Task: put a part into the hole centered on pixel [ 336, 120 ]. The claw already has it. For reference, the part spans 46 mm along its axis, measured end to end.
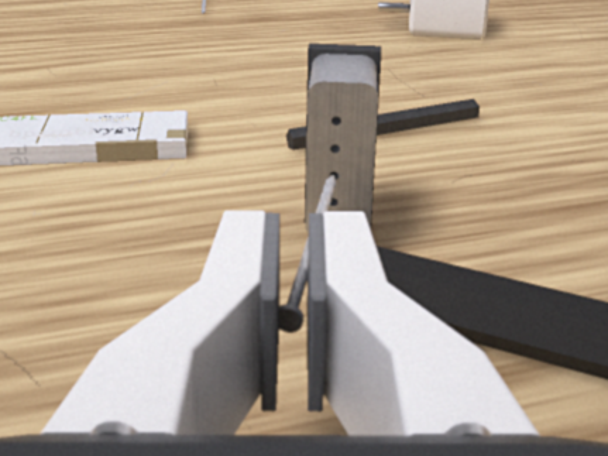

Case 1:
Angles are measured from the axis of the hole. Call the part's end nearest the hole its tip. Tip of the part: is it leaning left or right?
Right.
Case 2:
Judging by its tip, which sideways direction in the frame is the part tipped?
Right
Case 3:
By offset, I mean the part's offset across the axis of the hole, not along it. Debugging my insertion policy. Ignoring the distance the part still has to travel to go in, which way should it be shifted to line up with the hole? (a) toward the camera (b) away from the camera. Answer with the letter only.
b
